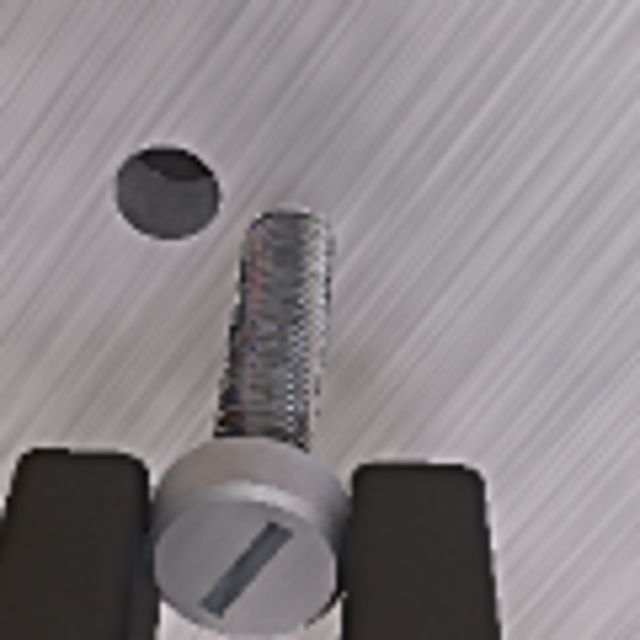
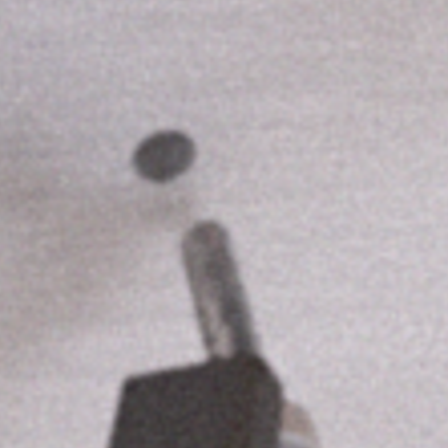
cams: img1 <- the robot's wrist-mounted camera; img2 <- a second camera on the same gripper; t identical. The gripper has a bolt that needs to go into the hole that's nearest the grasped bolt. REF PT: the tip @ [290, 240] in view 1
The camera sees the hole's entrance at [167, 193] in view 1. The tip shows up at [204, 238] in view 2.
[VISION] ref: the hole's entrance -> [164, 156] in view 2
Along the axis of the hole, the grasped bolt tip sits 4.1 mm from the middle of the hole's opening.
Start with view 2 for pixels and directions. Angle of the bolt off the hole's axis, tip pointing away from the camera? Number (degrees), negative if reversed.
-1
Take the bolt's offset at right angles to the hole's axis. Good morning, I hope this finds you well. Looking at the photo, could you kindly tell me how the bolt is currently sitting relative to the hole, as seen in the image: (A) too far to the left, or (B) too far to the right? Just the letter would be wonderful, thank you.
B
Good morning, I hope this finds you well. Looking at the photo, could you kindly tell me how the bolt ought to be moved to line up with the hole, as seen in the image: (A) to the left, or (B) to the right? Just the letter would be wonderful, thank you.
A
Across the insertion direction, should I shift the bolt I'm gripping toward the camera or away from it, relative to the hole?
I should shift it toward the camera.
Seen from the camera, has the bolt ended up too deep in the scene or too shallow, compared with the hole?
Too deep
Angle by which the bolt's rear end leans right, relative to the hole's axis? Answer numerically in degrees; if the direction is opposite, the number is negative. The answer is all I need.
-4
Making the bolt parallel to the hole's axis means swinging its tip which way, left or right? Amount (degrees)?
Left, 4°
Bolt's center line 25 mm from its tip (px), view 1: [249, 539]
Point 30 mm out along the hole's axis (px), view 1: [88, 506]
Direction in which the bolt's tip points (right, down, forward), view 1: [0.03, -0.48, 0.88]
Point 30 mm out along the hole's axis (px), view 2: [254, 402]
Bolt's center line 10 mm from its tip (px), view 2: [225, 318]
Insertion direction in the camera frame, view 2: [-0.31, -0.60, 0.74]
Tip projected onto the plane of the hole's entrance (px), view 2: [193, 209]
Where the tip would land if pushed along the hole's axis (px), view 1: [296, 203]
